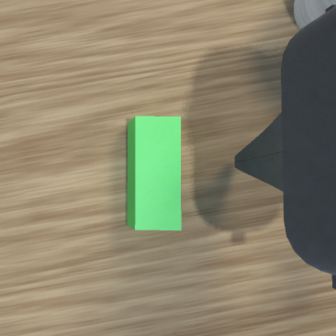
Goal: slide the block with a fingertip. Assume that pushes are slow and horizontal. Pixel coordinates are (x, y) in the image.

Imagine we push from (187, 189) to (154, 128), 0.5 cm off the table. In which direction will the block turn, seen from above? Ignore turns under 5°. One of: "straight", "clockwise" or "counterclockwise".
counterclockwise
